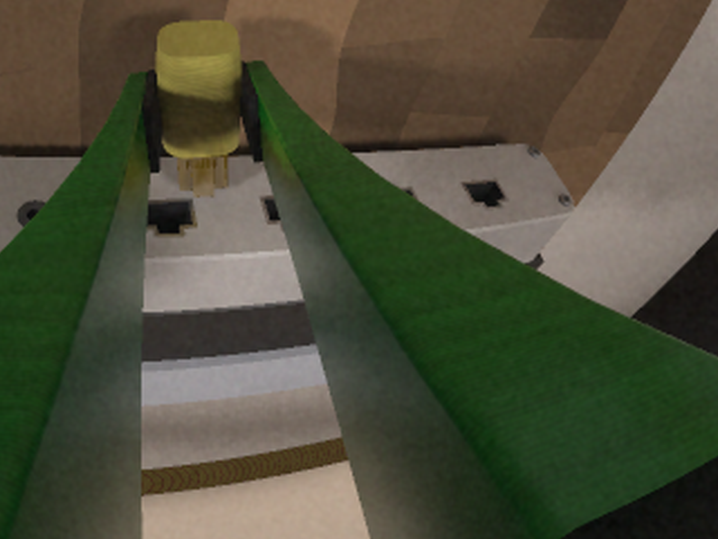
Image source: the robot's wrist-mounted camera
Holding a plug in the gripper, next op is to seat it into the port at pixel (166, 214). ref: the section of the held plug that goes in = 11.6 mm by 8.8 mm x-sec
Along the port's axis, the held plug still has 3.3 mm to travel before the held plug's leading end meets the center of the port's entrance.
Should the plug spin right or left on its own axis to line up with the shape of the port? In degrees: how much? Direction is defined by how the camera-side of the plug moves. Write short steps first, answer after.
Across its tip, its midline runs from [178, 181] to [225, 178]
Matched to the port, that would run from [179, 182] to [225, 176]
So it's rolled about 5° left
Answer: 5° right

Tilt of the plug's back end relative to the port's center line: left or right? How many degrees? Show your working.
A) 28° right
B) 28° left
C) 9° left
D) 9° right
Tip at [202, 179]
30 mm back along its center line: [199, 89]
If it were straight, that would be at [223, 88]
The difference has a component of 23.4 px left
At about 4.73 px/mm, that's 23.4 / 4.73 = 4.9 mm
Its back end leans asin(4.9 / 30) = 9° that way, so its tip points right
Answer: C

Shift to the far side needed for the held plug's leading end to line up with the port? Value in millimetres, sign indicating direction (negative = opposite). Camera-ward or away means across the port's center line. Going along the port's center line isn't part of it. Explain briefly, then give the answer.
Tip at [202, 179], port at [166, 214]
Gap along the axis ≈ 3.3 mm
Pushed straight in, it lands at [200, 188]
Its miss has a component of 32.4 px to the far side
Scale that way ≈ 3.18 px/mm
Offset = 32.4 / 3.18 = 10.2 mm
Answer: -10.2

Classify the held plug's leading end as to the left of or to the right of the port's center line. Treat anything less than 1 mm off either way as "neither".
right

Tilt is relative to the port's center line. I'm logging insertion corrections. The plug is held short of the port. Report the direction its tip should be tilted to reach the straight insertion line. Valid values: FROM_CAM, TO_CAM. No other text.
TO_CAM

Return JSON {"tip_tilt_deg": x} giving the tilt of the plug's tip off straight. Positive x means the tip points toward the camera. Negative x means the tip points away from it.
{"tip_tilt_deg": -3}

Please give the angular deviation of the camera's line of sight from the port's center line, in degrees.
37

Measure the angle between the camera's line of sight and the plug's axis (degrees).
39

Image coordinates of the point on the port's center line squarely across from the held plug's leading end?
[167, 205]
